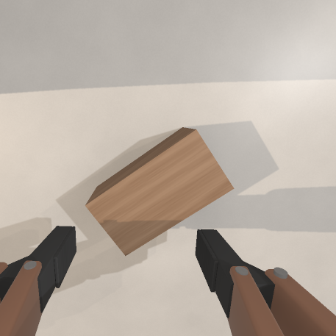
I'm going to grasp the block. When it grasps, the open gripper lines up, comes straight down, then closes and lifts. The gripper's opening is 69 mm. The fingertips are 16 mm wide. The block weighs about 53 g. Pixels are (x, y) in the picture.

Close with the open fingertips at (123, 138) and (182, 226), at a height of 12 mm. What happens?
It's held firmly, and lifts cleanly.
